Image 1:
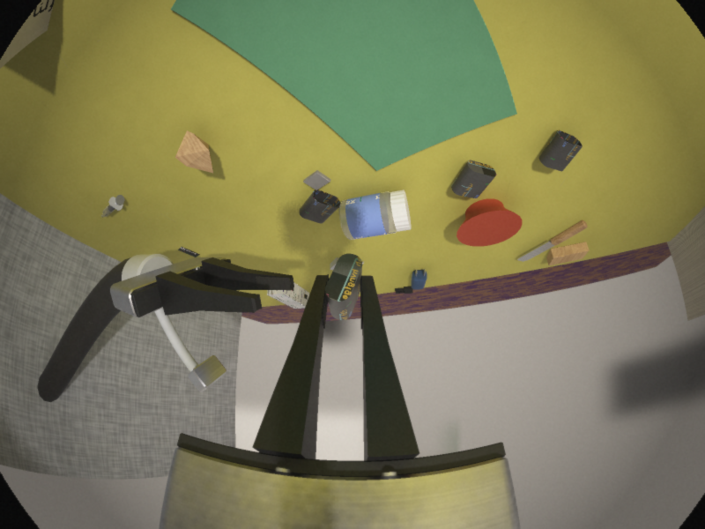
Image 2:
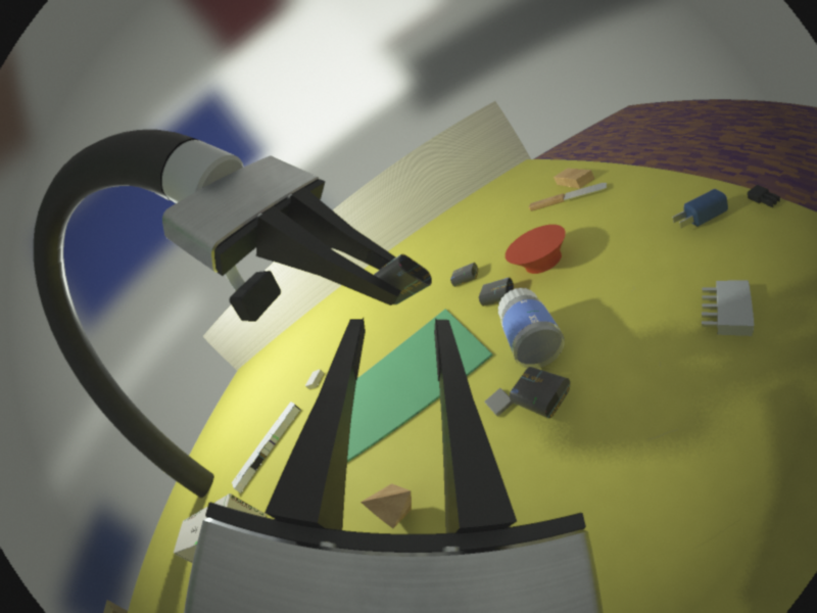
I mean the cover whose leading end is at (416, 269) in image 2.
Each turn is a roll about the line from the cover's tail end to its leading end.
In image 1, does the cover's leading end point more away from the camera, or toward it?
Away
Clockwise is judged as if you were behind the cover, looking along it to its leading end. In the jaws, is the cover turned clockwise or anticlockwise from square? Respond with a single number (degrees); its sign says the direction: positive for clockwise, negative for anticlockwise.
20
